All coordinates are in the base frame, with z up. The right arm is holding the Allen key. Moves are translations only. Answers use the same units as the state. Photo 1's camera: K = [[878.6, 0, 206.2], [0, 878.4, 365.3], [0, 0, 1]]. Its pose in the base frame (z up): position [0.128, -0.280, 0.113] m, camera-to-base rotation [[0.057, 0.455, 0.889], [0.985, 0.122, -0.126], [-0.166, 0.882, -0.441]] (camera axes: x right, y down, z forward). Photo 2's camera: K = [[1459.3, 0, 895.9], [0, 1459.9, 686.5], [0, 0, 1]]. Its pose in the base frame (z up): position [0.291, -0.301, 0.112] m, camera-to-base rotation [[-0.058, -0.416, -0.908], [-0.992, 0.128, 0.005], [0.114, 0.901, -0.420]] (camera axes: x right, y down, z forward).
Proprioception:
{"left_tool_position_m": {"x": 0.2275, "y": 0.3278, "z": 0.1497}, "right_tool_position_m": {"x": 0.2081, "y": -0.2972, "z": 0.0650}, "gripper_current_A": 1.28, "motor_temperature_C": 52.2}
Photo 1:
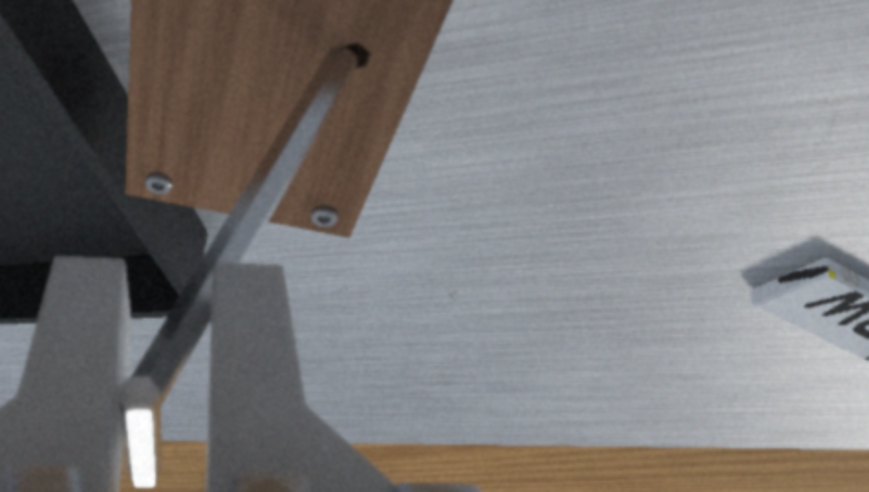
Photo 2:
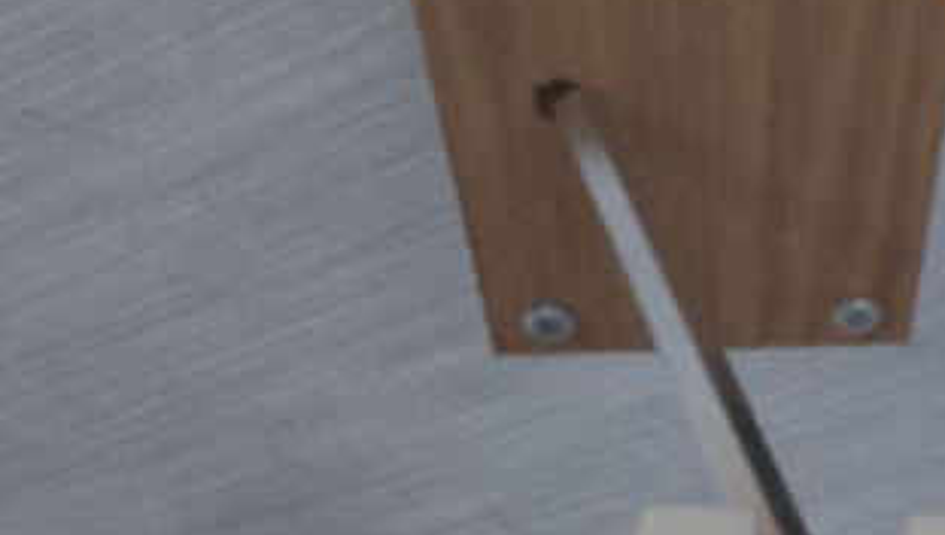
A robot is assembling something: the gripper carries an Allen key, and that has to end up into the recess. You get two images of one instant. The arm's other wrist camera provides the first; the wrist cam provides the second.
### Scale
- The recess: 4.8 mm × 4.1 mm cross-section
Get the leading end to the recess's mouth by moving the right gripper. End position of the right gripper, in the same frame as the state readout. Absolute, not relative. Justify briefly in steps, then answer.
Now at {"x": 0.2081, "y": -0.2972, "z": 0.0650}
Move by {"x": 0.0002, "y": 0.0012, "z": -0.0006}
x: 0.2081 + 0.0002 = 0.2083
y: -0.2972 + 0.0012 = -0.2960
z: 0.0650 - 0.0006 = 0.0644
Answer: {"x": 0.2083, "y": -0.2960, "z": 0.0644}
